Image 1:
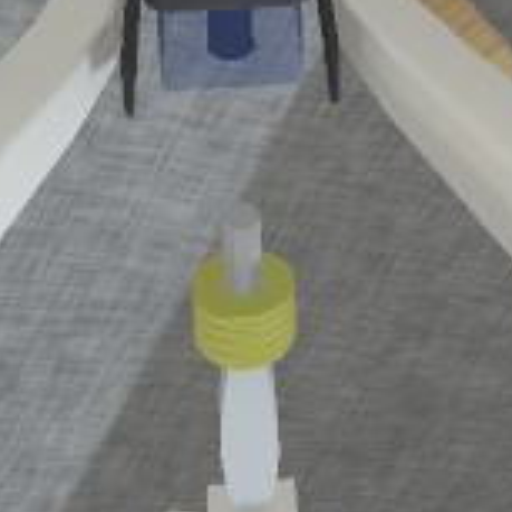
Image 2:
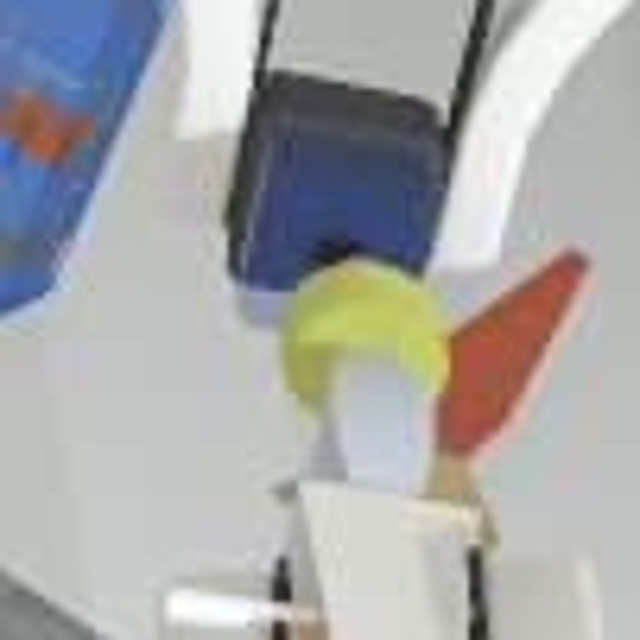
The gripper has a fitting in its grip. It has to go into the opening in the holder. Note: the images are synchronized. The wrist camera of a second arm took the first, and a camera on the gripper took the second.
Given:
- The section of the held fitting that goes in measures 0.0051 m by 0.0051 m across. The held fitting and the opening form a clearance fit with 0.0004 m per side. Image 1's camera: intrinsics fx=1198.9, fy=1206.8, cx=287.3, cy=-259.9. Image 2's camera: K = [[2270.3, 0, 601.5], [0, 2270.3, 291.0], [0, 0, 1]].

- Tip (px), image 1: (240, 215)
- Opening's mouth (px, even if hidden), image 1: (231, 44)
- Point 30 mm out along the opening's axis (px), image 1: (239, 218)
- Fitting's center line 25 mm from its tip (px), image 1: (246, 361)
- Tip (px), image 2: (359, 283)
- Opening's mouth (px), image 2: (337, 263)
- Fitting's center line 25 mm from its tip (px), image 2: (367, 389)
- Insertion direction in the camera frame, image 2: [-0.11, -0.42, 0.90]
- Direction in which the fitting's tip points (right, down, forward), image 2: [-0.13, -0.35, 0.93]
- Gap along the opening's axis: 22 mm
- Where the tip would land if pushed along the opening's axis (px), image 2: (355, 194)
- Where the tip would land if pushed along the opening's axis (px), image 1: (234, 83)
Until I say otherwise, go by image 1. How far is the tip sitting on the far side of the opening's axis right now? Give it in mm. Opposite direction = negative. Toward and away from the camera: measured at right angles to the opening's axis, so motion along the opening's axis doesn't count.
-8
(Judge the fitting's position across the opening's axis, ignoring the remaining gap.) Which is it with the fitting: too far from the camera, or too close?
Too close to the camera, 8 mm.
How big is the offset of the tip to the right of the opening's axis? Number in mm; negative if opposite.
0
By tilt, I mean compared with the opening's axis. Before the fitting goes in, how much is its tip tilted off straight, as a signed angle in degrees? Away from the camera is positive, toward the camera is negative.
+4°
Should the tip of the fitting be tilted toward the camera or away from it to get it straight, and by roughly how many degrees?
Toward the camera, 4°
